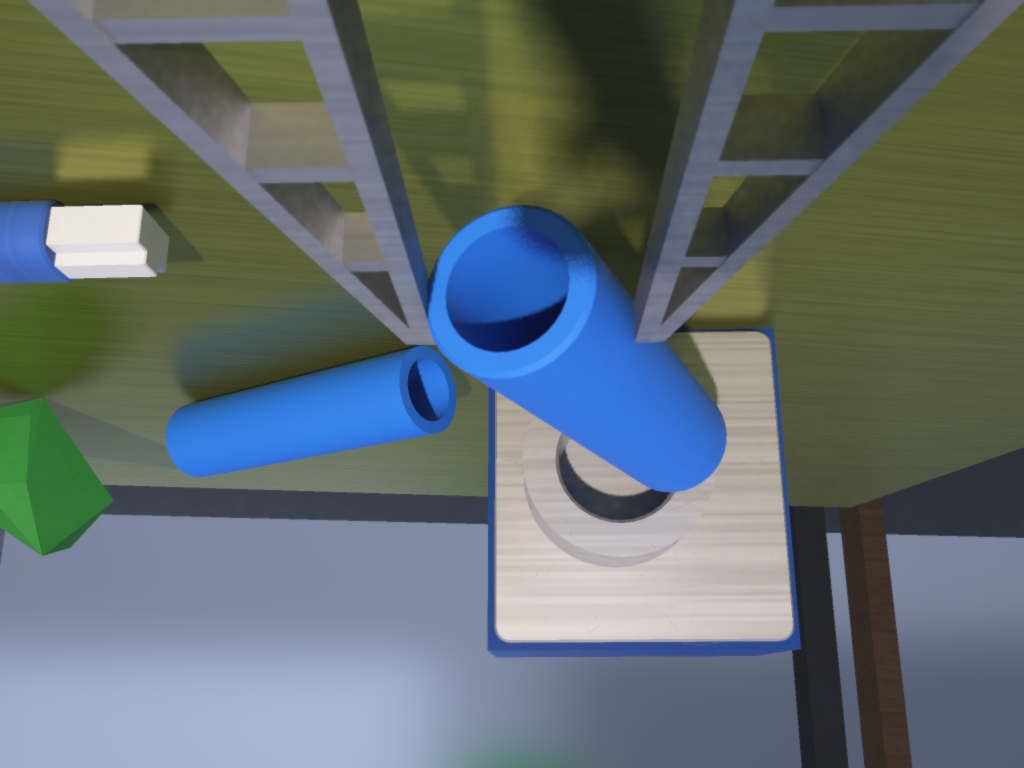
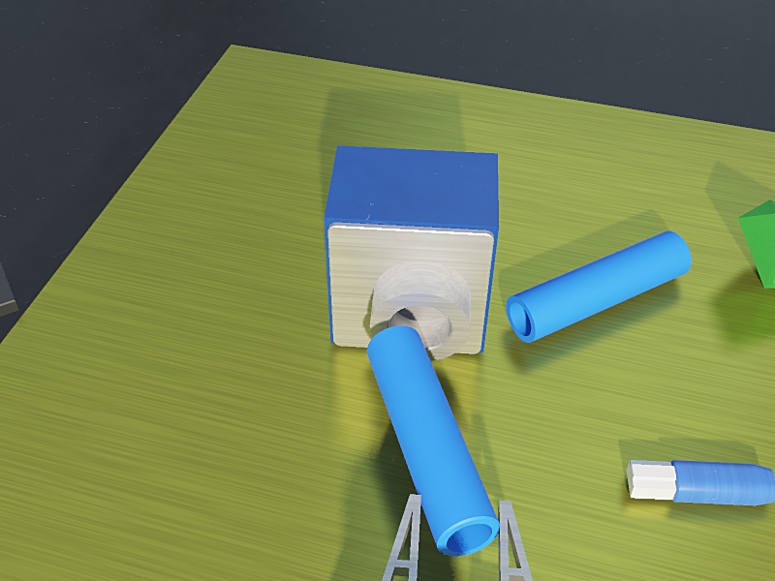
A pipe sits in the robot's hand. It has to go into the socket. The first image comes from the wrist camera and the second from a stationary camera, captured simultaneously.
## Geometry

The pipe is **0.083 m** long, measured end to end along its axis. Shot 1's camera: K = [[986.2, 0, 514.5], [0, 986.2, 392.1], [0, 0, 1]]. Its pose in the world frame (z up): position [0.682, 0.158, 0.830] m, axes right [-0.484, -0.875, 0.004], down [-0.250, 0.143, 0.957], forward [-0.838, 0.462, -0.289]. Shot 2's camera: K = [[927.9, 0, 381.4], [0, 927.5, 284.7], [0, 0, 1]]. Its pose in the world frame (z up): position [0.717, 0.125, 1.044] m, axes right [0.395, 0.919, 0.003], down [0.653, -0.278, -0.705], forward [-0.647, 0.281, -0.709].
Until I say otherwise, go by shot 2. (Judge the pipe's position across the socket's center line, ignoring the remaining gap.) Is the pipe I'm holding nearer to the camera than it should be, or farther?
It's farther than it should be.
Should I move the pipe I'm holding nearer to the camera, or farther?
I should move it nearer.
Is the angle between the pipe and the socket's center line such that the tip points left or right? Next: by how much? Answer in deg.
20.0° left
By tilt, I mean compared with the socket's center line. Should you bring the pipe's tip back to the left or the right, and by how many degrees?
The right, 20.0°
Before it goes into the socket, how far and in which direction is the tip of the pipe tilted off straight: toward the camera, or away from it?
2.2° away from the camera
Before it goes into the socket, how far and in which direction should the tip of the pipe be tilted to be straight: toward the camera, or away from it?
2.2° toward the camera
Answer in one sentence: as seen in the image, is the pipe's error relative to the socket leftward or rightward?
Its error is leftward.
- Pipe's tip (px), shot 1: (671, 437)
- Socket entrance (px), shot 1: (619, 459)
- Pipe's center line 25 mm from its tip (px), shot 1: (637, 407)
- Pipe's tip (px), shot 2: (393, 345)
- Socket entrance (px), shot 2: (419, 328)
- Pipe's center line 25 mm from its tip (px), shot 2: (413, 396)
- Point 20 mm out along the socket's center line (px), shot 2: (417, 370)
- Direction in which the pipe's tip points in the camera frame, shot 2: [-0.27, -0.66, 0.70]
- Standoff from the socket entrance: 7.0 mm
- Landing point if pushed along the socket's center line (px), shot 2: (394, 331)
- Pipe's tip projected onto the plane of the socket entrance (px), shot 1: (666, 446)
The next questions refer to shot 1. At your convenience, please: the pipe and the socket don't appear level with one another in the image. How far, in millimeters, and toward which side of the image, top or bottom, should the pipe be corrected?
Toward the bottom, 2.5 mm
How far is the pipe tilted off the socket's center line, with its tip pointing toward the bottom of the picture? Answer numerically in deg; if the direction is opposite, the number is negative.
-1.6
